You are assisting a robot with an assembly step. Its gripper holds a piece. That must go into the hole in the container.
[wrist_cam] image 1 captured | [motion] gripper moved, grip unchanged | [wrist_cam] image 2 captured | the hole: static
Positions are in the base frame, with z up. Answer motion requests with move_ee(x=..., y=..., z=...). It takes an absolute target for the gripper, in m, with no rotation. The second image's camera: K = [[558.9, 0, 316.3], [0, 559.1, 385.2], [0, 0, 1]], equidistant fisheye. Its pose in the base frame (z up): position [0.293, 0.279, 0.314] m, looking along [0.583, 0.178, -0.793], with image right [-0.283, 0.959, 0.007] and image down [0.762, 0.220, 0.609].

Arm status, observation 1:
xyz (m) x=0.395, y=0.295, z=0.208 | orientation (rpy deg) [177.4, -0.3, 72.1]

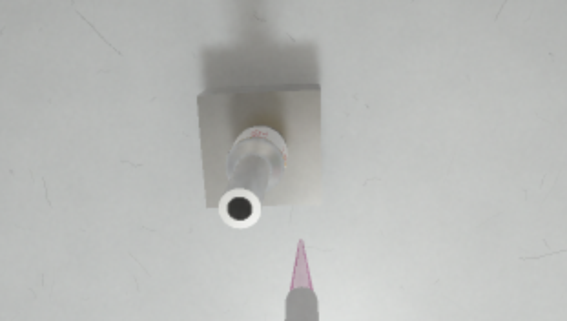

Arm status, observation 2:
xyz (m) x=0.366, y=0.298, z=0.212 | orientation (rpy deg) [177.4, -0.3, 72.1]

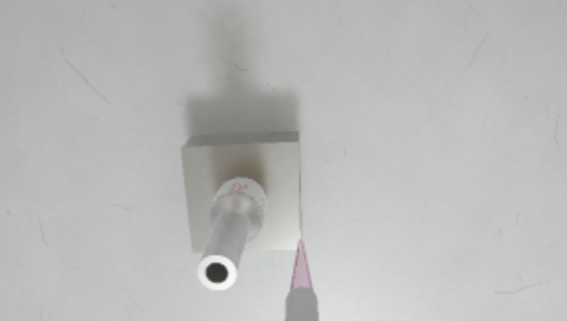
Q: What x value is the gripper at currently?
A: 0.366 m

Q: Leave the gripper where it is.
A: move_ee(x=0.366, y=0.298, z=0.212)

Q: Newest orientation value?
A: [177.4, -0.3, 72.1]

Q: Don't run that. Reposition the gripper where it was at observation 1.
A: move_ee(x=0.395, y=0.295, z=0.208)
